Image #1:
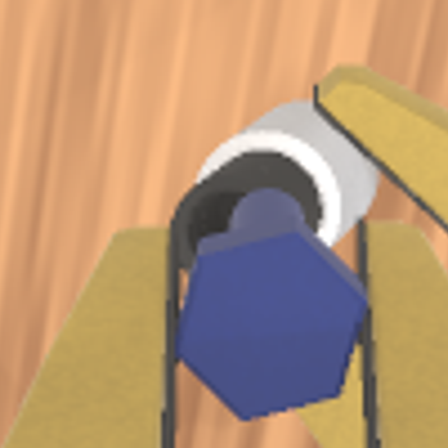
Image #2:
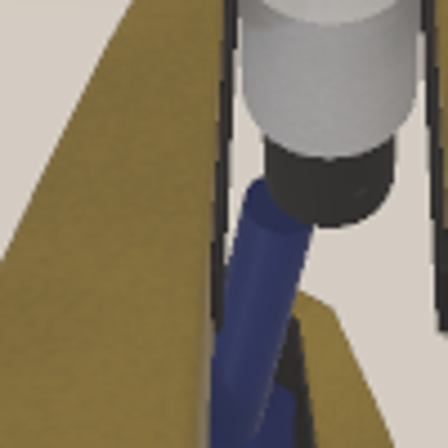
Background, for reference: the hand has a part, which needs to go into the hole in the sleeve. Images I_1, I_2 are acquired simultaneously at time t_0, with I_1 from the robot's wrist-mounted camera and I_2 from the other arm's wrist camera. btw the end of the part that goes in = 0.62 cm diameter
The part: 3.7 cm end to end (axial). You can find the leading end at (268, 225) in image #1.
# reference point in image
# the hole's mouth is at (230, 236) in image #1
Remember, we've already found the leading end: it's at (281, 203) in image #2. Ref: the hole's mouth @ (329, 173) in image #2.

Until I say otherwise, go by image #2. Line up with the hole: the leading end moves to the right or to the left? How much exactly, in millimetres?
Right, 4 mm

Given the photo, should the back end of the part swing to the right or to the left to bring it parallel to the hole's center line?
Right

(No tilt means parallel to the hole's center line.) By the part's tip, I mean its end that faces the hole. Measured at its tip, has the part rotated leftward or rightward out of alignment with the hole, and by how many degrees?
Rightward, 10°

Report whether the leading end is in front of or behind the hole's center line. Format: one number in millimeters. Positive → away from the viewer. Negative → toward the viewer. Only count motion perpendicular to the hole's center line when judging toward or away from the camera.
-1

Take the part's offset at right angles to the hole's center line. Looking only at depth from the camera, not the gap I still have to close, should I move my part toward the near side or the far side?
Toward the far side.

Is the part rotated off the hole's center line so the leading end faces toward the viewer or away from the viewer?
Away
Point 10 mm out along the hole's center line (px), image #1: (200, 261)
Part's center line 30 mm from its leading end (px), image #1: (269, 305)
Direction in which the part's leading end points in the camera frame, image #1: [-0.03, -0.13, 0.99]
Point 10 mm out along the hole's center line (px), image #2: (329, 234)
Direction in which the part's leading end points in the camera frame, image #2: [0.17, -0.74, -0.65]
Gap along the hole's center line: 2 mm
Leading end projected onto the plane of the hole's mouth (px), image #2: (281, 188)
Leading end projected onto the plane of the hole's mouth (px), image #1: (274, 219)

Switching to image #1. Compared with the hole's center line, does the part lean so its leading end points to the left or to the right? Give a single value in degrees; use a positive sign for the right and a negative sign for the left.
-13

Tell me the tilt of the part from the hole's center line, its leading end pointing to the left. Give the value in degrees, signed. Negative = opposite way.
13
